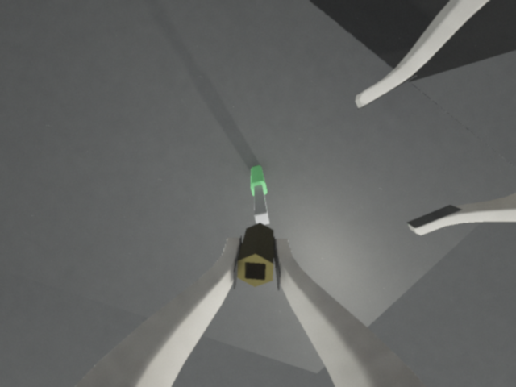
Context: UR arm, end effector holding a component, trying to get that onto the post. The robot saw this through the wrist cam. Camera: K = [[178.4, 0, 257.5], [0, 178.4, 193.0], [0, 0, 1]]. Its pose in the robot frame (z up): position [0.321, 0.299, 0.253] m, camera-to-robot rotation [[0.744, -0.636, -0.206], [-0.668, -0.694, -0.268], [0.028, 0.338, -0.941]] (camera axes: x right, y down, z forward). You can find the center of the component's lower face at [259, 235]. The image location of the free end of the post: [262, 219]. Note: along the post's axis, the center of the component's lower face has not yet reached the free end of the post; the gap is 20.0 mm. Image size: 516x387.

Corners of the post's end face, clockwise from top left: [255, 216], [266, 213], [268, 223], [257, 225]
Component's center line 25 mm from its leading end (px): [255, 264]
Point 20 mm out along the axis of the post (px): [263, 235]
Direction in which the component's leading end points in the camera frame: [0.08, -0.34, 0.94]
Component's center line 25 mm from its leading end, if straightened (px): [261, 264]
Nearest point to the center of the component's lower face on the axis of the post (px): [263, 235]
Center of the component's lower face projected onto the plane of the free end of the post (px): [258, 220]
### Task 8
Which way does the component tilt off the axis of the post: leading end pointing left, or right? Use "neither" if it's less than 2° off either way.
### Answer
Right
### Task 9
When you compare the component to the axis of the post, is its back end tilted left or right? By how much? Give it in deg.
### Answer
Left, 6.3°
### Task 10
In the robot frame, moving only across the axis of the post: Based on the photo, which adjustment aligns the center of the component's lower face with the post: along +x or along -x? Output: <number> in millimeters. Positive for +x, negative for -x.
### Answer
2
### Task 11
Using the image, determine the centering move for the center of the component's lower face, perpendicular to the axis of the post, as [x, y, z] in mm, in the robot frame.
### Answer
[2.0, -1.3, 0.0]
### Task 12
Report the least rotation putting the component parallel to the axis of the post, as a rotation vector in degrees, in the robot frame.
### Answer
[4, 5, 0]
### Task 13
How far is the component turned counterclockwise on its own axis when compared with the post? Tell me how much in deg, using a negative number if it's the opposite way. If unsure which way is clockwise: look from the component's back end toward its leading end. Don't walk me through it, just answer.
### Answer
-14.9
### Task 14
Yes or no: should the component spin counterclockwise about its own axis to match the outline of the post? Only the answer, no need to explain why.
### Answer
Yes
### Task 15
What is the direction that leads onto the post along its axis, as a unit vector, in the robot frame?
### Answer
[0.00, 0.00, -1.00]
